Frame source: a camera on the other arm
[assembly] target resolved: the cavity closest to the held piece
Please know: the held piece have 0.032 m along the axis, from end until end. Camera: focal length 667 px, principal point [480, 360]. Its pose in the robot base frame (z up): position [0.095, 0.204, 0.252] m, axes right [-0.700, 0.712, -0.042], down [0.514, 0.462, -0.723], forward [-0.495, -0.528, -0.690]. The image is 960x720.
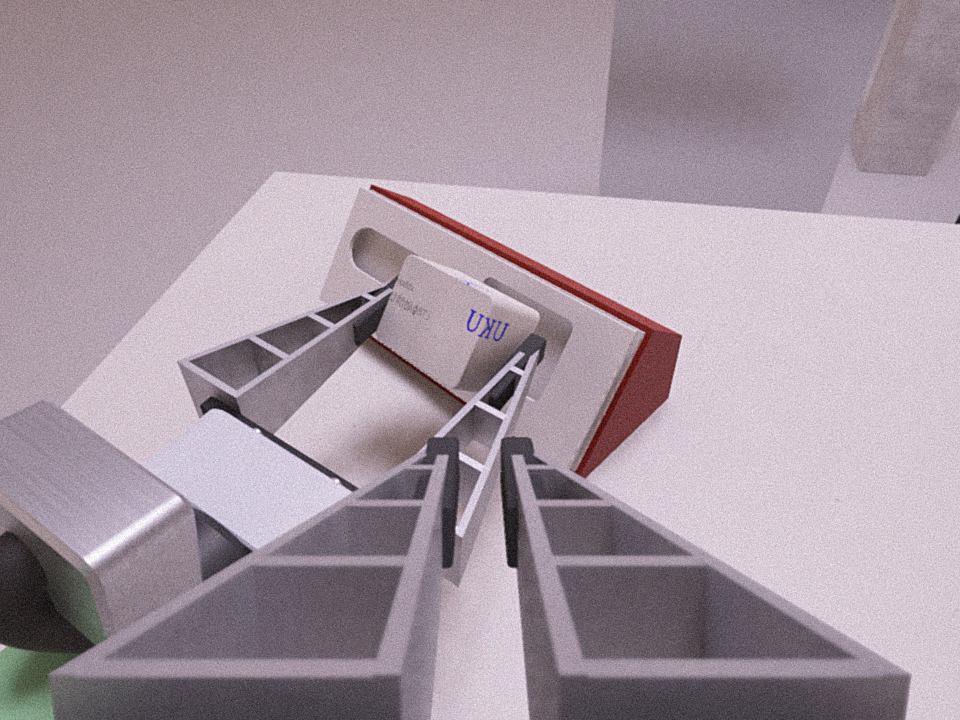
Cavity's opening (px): [511, 337]
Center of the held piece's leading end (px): [479, 331]
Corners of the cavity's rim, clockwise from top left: [486, 274], [576, 323], [537, 404], [453, 349]
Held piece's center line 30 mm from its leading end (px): [432, 319]
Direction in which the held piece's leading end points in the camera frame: [0.61, 0.13, 0.78]
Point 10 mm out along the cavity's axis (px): [499, 336]
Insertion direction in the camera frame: [0.58, 0.03, 0.81]
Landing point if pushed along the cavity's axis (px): [511, 335]
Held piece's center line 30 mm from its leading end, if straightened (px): [435, 326]
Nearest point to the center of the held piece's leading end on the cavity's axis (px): [478, 333]
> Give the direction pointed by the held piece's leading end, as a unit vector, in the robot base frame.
[-0.75, 0.09, -0.66]
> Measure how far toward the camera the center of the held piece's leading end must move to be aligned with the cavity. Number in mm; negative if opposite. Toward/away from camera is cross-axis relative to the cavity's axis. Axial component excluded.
0
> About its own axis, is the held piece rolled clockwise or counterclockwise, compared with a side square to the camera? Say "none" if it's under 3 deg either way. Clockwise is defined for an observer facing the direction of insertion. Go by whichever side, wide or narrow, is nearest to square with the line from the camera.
Clockwise
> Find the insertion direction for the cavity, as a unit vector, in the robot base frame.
[-0.79, 0.00, -0.61]
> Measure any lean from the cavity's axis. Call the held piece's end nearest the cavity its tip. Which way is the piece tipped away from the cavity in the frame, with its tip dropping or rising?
dropping
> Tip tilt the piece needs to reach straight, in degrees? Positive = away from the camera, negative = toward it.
+3°
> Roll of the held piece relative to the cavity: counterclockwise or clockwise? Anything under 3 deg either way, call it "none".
none
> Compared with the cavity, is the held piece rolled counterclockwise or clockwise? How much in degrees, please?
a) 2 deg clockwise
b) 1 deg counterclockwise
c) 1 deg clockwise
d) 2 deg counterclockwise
d
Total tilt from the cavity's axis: 6 deg
